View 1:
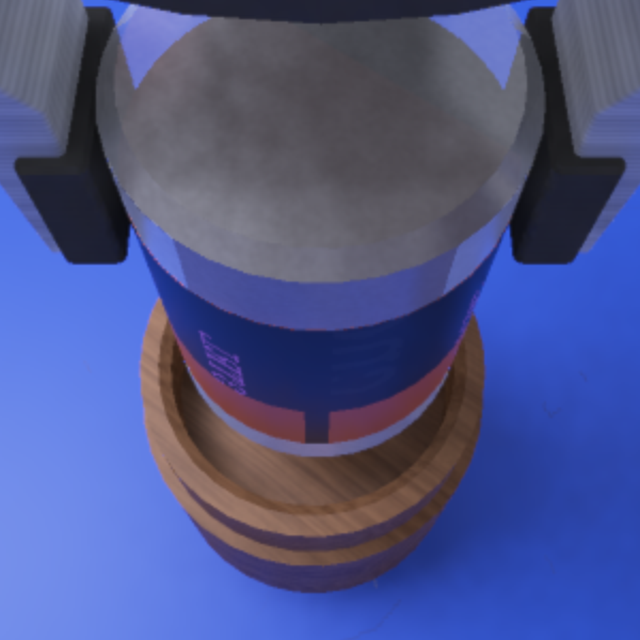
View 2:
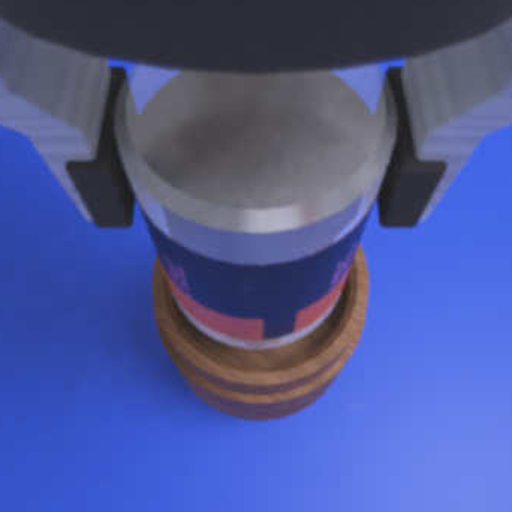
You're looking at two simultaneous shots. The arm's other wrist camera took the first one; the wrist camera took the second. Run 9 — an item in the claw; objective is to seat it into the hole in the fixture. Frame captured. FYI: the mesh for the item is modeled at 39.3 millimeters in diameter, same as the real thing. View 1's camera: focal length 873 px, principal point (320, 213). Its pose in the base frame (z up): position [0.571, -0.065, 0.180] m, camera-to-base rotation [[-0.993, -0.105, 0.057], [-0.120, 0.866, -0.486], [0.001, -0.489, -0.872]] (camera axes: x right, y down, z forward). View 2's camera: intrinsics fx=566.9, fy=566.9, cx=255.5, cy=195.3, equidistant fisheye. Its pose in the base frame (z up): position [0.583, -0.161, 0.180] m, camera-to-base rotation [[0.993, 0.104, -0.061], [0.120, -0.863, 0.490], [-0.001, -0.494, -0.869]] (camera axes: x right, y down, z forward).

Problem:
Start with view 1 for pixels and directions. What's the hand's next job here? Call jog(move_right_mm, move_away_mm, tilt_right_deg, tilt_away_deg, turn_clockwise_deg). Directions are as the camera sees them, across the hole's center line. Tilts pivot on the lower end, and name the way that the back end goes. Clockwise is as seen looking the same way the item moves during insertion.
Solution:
jog(-1.0, -1.3, 0, 0, 0)
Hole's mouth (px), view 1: (312, 355)
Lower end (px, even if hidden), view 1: (318, 323)
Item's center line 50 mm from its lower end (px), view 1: (320, 126)
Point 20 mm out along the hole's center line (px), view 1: (311, 303)
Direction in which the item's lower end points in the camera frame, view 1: [0.00, 0.49, 0.87]
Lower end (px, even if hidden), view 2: (256, 266)
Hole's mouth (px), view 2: (260, 276)
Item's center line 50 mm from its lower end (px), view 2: (255, 134)
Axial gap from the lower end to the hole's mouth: 1.0 cm
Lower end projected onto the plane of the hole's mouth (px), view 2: (256, 281)
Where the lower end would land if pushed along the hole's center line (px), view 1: (318, 347)
